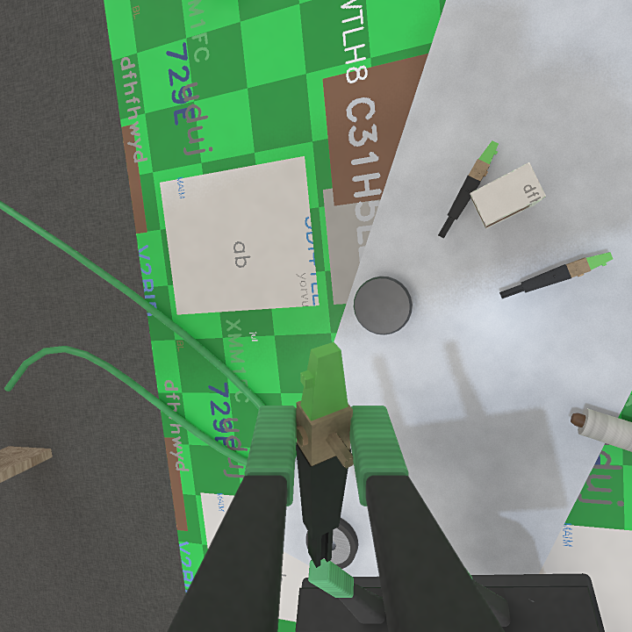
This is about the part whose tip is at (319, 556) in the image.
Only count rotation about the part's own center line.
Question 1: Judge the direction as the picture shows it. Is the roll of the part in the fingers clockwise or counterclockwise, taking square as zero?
Counterclockwise
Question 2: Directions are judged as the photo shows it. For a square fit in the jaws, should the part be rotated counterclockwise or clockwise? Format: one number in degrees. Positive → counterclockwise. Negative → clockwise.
-27
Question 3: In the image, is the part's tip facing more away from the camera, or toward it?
Away
